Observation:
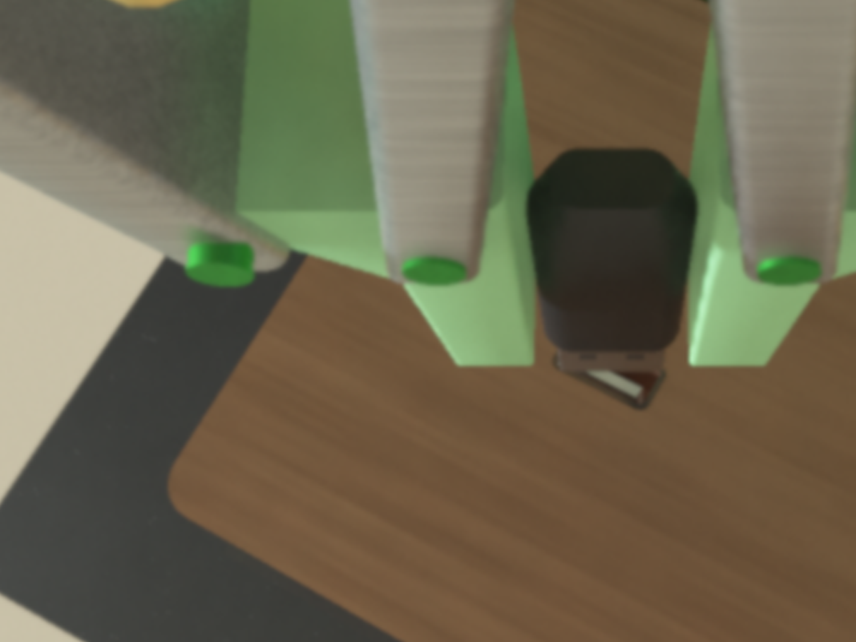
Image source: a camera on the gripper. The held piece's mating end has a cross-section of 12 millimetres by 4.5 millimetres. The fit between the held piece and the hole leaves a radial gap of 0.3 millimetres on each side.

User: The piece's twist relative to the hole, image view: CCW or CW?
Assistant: CCW
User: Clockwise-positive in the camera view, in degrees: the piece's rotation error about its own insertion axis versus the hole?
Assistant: -29°
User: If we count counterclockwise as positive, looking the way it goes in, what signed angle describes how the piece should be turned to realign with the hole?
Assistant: -29°
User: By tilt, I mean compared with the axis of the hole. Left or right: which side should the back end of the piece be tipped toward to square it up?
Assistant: Left
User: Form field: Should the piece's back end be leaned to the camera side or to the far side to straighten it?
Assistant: The back end should be leaned 4° to the far side.
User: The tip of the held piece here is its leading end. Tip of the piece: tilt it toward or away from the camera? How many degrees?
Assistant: Toward, 4°
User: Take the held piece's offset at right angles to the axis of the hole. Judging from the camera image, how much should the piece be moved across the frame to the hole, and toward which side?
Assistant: 0.9 mm toward the left
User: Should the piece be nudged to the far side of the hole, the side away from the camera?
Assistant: Yes
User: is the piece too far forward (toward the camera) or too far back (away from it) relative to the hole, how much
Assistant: too far forward, 3.3 mm
